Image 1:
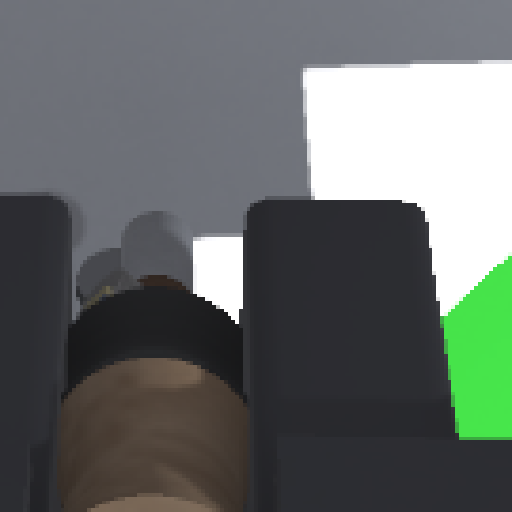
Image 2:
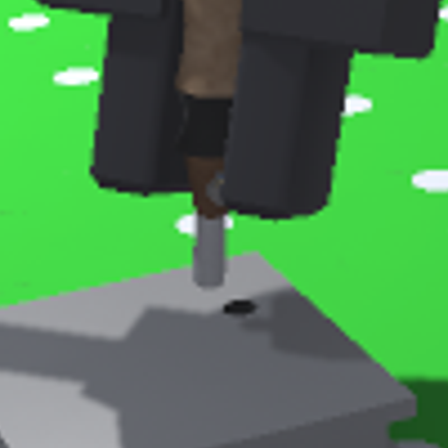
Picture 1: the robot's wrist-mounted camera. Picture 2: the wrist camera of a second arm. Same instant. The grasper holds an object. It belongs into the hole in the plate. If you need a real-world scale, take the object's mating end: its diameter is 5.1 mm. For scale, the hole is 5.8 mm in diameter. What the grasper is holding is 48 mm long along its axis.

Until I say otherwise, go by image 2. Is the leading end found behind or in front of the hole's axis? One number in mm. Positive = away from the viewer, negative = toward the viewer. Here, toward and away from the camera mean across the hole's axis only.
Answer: -3.9
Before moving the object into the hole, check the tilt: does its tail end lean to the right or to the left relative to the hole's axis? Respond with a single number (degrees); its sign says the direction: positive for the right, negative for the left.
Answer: +5
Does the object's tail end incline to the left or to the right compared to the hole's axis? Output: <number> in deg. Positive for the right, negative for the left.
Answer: +5
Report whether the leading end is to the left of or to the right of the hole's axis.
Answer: Left
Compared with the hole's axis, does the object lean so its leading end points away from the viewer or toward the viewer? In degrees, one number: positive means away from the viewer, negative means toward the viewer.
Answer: -1
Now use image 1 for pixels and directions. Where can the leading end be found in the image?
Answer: x=157, y=243
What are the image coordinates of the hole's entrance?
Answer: x=114, y=285
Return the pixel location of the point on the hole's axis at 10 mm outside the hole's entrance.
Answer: x=120, y=334
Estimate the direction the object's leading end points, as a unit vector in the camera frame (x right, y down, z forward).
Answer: [0.00, -0.36, 0.93]
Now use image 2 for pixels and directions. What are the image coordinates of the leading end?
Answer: x=208, y=282
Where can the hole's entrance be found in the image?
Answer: x=239, y=307
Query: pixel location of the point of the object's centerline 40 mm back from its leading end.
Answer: x=217, y=30
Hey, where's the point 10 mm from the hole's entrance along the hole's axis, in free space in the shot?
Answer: x=237, y=250
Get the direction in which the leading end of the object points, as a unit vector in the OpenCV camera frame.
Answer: [-0.01, 0.84, 0.54]
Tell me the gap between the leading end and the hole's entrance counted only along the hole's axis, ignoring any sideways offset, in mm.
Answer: 6.6 mm
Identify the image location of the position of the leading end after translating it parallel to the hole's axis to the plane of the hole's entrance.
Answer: x=210, y=319
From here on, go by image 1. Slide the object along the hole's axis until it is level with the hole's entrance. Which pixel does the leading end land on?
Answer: x=152, y=214
